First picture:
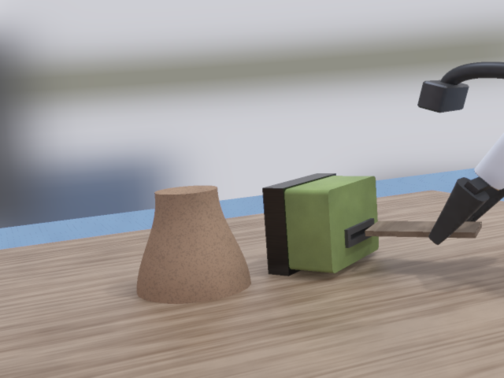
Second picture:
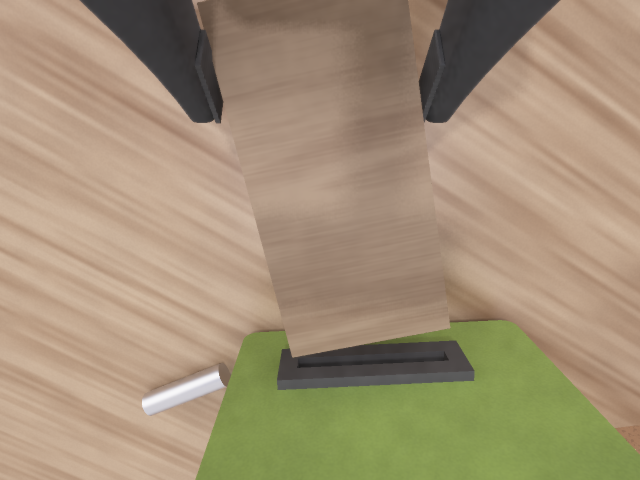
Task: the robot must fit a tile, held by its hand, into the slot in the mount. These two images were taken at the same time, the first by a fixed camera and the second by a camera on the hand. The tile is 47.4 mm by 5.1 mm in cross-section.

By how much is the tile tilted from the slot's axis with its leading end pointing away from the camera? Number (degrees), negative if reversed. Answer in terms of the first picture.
-9
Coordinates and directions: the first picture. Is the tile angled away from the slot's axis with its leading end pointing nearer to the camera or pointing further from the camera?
nearer
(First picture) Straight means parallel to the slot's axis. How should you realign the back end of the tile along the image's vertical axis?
Tilt it down
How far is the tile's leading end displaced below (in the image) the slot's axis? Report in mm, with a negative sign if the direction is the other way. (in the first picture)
-4.6
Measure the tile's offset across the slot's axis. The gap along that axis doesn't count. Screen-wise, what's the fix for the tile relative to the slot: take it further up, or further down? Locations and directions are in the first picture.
Take it further down on the screen.
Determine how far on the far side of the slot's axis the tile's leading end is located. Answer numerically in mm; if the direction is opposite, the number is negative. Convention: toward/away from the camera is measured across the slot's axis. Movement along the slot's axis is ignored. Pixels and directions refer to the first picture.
0.1
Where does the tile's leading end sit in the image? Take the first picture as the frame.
(372, 228)
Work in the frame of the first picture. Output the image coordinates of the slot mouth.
(361, 232)
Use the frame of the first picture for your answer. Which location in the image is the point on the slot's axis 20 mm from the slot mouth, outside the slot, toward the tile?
(381, 233)
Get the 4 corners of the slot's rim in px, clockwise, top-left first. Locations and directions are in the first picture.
(350, 234), (372, 225), (372, 230), (351, 240)
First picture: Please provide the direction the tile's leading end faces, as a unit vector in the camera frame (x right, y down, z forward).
[-0.90, 0.01, 0.43]
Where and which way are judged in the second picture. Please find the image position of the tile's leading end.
(369, 339)
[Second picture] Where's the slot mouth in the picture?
(371, 359)
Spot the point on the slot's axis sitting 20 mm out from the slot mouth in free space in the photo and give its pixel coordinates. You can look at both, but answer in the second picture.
(370, 302)
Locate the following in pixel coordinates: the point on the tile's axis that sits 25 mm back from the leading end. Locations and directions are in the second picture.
(354, 263)
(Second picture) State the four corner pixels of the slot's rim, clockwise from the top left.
(297, 358), (444, 350), (449, 360), (297, 367)
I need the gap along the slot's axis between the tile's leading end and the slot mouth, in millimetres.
10.2
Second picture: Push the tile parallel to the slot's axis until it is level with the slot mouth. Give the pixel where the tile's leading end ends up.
(370, 367)
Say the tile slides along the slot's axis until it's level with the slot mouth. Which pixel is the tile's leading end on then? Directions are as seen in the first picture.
(362, 227)
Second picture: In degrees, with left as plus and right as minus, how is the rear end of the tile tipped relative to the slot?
+9°
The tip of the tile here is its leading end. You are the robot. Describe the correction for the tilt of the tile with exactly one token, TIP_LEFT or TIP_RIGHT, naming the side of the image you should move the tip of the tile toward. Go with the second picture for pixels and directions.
TIP_LEFT
